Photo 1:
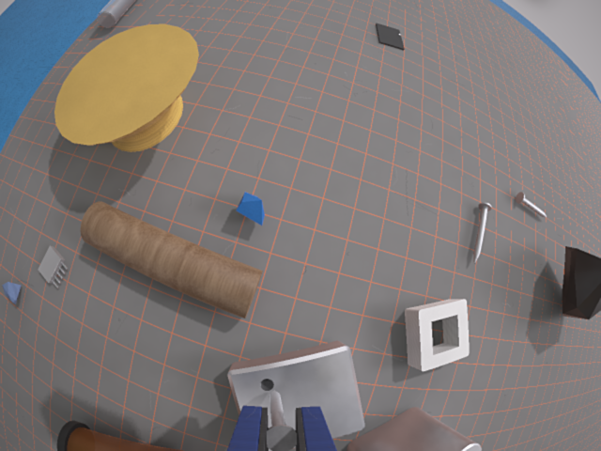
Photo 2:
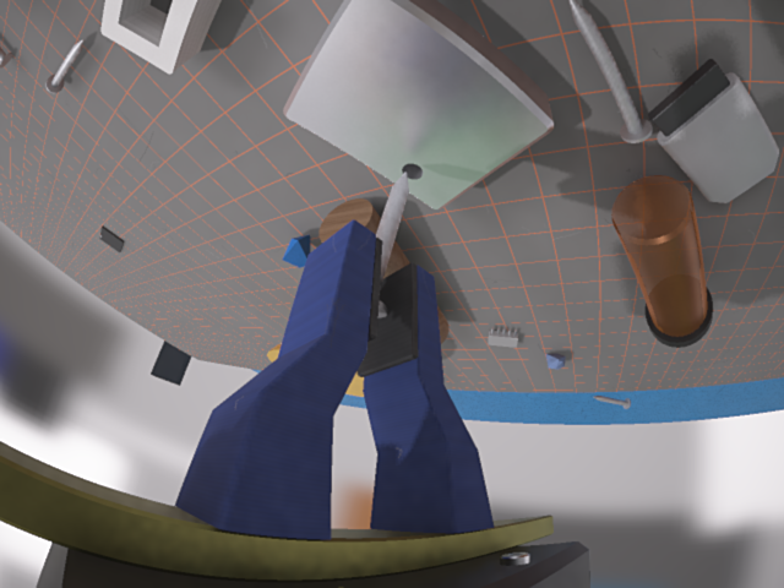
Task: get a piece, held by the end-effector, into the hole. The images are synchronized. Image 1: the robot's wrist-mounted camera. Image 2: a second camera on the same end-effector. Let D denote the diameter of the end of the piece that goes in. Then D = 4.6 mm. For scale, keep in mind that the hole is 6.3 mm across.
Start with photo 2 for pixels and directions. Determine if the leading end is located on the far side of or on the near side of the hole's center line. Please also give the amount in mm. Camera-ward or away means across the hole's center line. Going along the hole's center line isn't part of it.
Near side, 2.8 mm
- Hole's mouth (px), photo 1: (267, 384)
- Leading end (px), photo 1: (274, 390)
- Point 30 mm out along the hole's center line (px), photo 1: (268, 411)
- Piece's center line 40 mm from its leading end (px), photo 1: (280, 433)
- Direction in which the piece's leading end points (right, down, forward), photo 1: [-0.14, 0.24, 0.96]
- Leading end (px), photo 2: (405, 173)
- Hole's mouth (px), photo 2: (412, 171)
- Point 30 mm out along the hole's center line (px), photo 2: (388, 250)
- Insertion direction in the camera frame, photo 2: [0.23, -0.85, 0.48]
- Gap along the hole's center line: 4.5 mm
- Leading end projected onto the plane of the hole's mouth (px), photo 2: (409, 163)
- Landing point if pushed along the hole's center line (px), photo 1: (273, 387)
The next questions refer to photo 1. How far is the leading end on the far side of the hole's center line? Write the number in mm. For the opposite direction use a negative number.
1.5
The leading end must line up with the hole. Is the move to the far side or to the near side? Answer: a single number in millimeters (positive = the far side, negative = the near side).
-1.5
